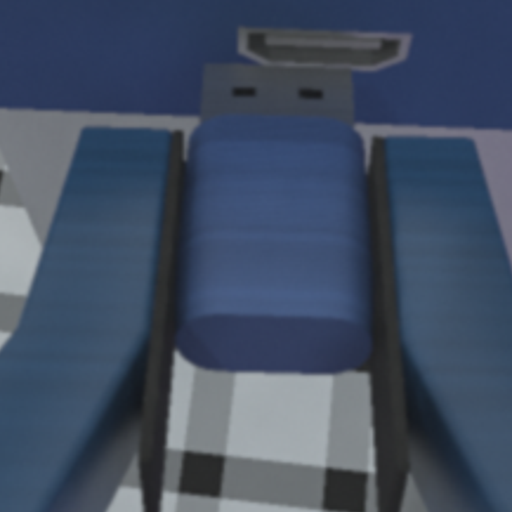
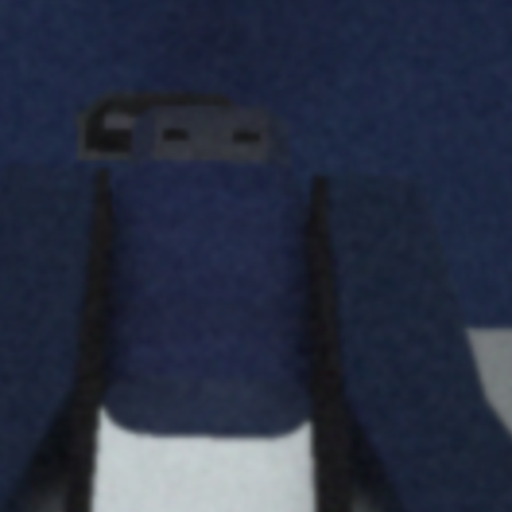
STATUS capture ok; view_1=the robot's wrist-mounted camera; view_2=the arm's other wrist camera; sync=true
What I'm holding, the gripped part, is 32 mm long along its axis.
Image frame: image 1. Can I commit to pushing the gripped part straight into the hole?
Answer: Not yet. Swing the gripped part's back end 19° away from the camera, pivoting on its tip. Shift the gripped part 4.3 mm right and 1.4 mm towards the camera. Then guide it straight in.
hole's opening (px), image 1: [322, 49]
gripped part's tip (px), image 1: [277, 81]
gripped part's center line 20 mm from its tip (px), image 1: [274, 234]
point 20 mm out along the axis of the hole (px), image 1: [318, 241]
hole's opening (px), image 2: [163, 126]
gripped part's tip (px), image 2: [210, 123]
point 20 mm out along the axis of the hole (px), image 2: [160, 219]
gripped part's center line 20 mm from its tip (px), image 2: [208, 289]
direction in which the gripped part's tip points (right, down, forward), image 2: [0.03, -0.71, 0.71]
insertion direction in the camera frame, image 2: [0.01, -0.43, 0.90]
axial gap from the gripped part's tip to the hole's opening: 2.9 mm
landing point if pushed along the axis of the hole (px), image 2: [210, 112]
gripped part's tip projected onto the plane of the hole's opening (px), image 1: [278, 56]

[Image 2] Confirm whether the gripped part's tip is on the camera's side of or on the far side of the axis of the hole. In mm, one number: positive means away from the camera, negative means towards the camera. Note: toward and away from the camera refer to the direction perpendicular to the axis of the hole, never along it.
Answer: -1.4

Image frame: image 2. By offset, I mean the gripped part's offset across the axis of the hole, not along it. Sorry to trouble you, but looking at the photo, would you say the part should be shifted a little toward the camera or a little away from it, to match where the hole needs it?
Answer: away

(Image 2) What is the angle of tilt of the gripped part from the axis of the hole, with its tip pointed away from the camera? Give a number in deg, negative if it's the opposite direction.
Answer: -19

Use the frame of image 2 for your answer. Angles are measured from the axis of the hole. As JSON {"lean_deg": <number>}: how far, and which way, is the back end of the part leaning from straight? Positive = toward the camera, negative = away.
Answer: {"lean_deg": -19}

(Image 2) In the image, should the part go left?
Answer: Yes

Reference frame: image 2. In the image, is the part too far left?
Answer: No
